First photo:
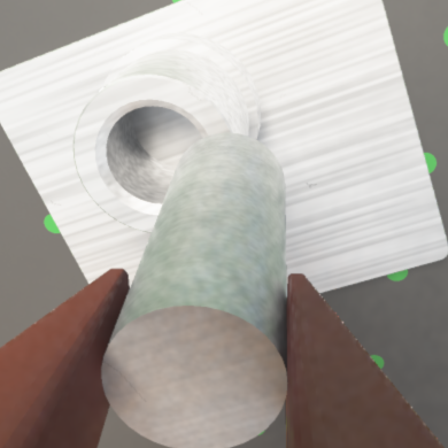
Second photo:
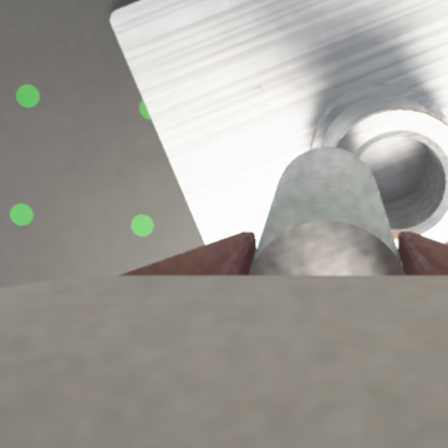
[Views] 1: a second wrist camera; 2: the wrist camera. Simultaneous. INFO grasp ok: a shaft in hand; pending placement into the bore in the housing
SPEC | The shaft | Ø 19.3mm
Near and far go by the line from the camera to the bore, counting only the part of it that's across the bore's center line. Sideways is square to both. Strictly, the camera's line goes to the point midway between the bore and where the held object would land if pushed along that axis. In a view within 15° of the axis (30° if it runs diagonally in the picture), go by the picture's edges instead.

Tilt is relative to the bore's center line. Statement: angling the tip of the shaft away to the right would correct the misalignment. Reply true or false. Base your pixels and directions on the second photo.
false

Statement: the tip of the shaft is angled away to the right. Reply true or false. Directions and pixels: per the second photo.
true

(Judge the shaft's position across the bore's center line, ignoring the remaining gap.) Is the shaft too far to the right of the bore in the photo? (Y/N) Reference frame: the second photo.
N

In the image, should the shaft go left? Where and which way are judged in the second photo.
No
